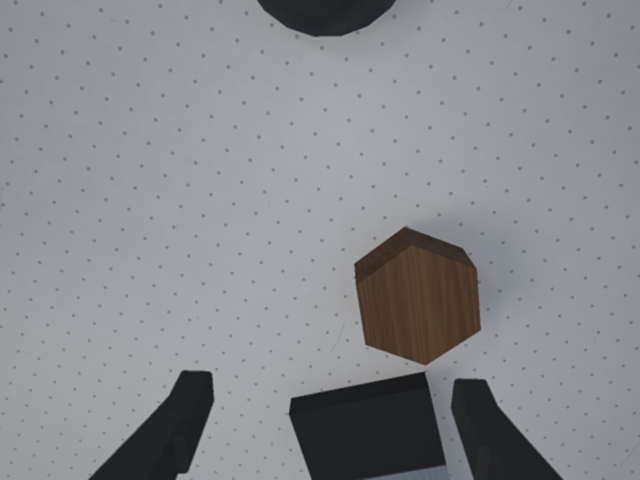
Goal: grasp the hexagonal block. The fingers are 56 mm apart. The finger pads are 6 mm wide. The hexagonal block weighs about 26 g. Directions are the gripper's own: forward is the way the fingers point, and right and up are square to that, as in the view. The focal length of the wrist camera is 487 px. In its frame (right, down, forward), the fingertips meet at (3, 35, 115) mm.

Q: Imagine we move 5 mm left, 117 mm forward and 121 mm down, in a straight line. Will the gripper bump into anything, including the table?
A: Yes
